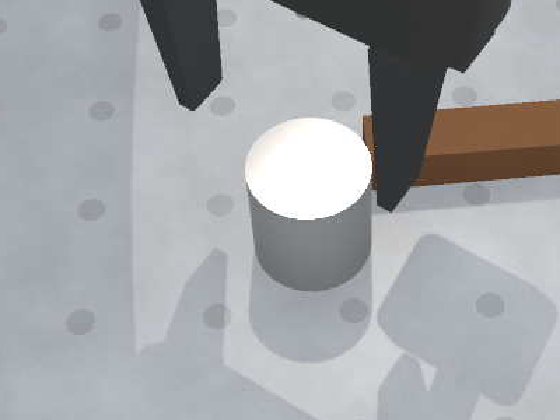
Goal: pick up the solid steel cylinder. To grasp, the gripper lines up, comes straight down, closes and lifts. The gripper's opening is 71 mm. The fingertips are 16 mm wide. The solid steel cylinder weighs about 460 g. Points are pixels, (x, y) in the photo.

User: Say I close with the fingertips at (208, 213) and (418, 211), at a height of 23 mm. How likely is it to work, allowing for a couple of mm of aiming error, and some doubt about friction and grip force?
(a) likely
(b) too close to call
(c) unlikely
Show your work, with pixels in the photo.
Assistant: Way in: clear.
The fingers overlap it by 21 mm from their tips.
Width at the pads: 41 mm
Once gripped, the pads press on it head-on.
Weight: about 460 g
Center of mass: (310, 205), 3 mm horizontally from the middle of where it's gripped
The pads can hold that.
Answer: a
